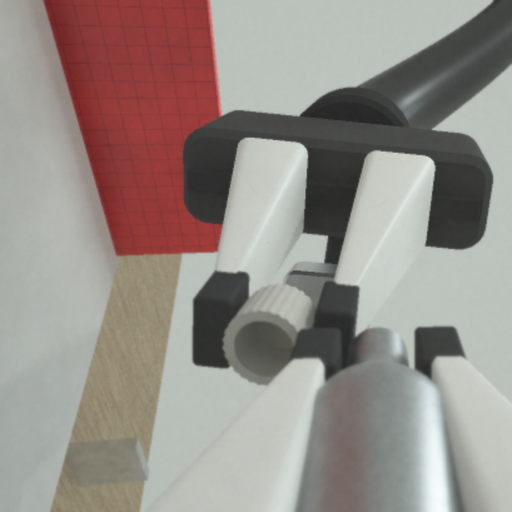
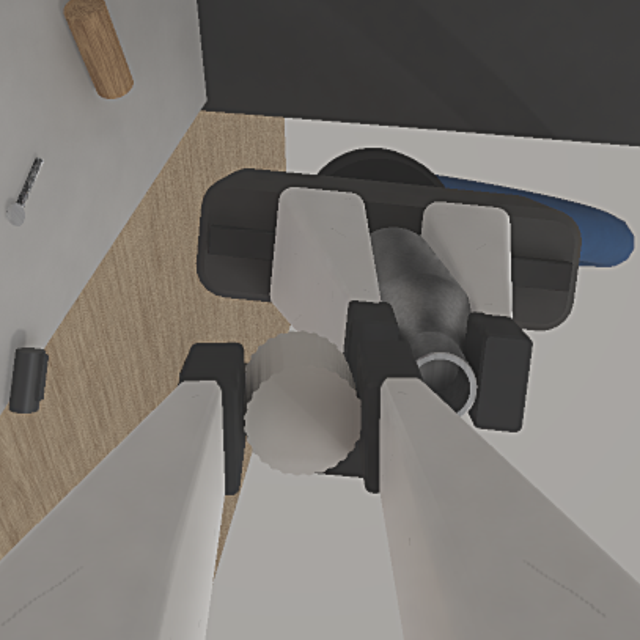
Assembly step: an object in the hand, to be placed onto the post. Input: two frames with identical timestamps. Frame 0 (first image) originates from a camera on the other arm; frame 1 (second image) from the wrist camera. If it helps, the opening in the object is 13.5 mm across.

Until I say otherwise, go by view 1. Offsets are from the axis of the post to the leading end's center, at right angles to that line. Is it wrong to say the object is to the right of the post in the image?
Yes
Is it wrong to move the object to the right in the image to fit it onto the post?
No
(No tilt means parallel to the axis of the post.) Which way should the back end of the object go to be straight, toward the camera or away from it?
Away from the camera, by 7°.
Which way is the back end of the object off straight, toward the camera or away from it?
Toward the camera, by 7°.
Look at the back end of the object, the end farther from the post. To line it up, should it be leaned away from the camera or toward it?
Away
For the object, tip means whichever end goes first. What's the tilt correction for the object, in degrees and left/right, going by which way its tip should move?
6° right
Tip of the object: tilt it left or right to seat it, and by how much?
Right by 6°
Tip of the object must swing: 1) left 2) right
2
